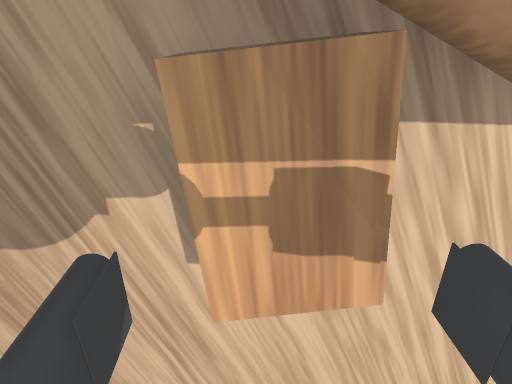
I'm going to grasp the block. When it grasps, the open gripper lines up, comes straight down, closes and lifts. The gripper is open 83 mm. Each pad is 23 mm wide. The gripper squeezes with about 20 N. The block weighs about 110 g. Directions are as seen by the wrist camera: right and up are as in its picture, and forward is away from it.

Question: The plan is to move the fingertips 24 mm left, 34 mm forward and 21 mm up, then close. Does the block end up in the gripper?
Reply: No

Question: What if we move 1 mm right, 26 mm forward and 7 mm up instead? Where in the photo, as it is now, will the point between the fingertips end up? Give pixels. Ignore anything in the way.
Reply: (282, 241)

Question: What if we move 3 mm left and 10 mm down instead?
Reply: (274, 320)

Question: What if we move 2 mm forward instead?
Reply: (284, 281)
